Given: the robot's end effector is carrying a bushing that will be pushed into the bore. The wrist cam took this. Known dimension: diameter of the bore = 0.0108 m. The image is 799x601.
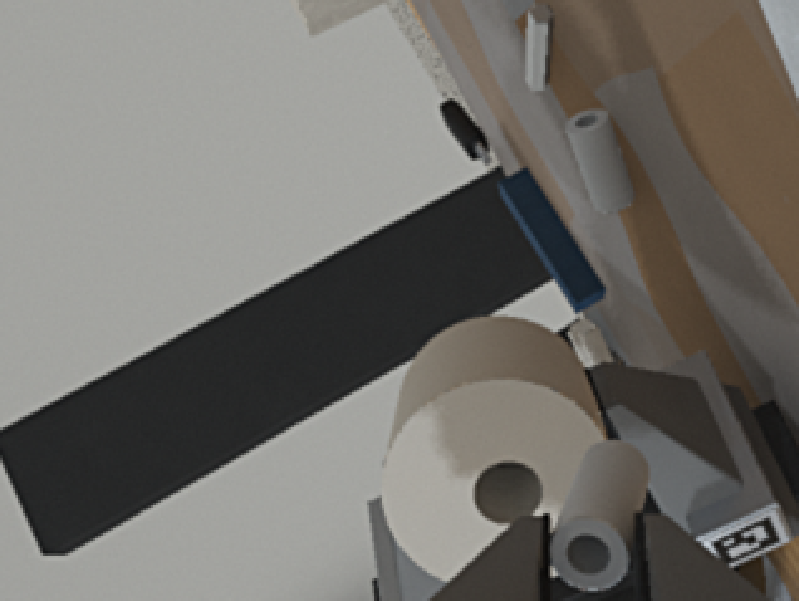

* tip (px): (614, 472)
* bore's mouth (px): (508, 493)
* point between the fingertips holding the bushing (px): (592, 541)
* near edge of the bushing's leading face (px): (610, 439)
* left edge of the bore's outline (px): (473, 499)
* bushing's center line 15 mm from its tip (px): (597, 524)
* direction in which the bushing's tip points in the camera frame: [0.17, -0.22, 0.96]
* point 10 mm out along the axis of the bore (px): (509, 526)
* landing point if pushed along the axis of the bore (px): (604, 434)
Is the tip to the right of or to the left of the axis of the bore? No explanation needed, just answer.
right
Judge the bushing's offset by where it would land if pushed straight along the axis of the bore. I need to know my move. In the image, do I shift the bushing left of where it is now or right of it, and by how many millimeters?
Left of it, 16.2 mm
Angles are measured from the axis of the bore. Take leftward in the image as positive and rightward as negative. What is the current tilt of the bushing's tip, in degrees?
-16°
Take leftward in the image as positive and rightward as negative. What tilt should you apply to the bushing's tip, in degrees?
16°
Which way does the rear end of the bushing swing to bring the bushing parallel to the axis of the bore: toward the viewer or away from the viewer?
away
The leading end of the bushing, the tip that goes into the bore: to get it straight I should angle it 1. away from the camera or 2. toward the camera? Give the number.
2
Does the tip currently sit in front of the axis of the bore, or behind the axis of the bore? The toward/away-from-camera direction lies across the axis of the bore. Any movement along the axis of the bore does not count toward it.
in front
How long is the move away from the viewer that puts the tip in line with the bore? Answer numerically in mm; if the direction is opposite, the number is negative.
7.0
